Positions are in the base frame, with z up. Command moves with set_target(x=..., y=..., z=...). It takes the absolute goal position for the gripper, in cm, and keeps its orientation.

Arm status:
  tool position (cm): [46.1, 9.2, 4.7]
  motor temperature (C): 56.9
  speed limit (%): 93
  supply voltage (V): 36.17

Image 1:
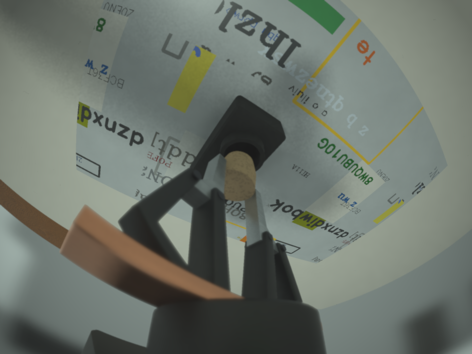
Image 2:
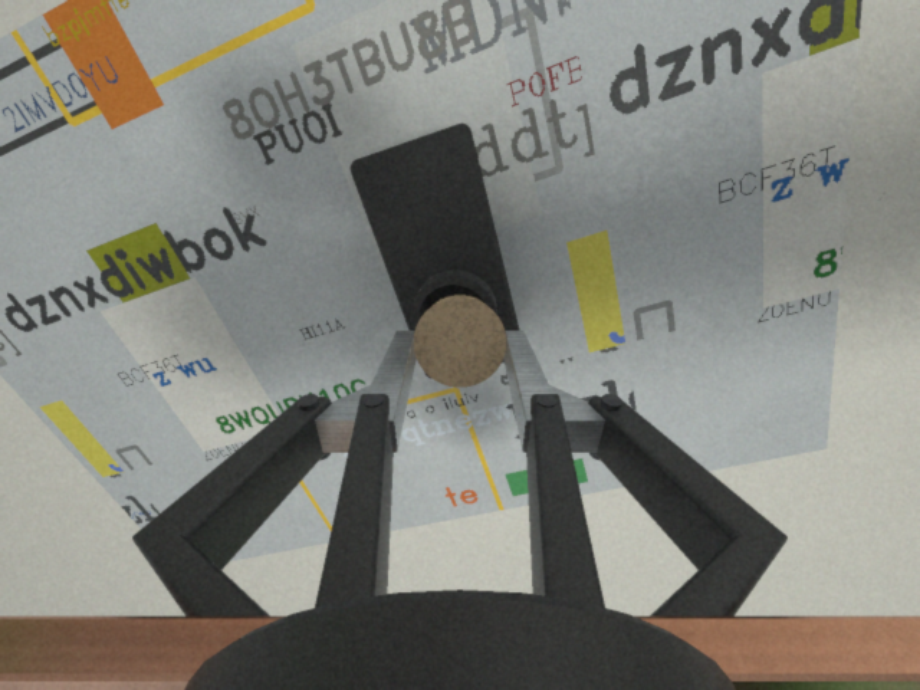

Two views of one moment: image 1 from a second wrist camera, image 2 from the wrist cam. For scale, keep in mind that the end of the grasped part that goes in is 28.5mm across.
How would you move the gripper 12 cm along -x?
set_target(x=34.1, y=9.2, z=4.7)
